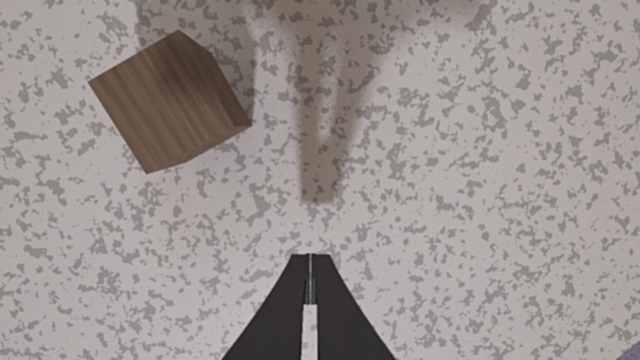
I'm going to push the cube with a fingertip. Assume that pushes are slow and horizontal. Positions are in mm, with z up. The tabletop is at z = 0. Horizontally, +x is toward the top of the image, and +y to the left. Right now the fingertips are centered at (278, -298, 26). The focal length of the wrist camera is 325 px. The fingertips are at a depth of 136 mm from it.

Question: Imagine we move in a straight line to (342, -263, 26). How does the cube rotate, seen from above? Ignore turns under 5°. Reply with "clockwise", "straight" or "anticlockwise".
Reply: anticlockwise

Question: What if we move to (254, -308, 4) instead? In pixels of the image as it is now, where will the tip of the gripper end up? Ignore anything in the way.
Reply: (332, 290)

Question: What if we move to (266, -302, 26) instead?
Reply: (321, 291)

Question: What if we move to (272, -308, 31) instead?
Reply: (336, 282)

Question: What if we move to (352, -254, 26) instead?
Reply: (193, 80)

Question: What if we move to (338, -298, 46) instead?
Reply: (309, 116)
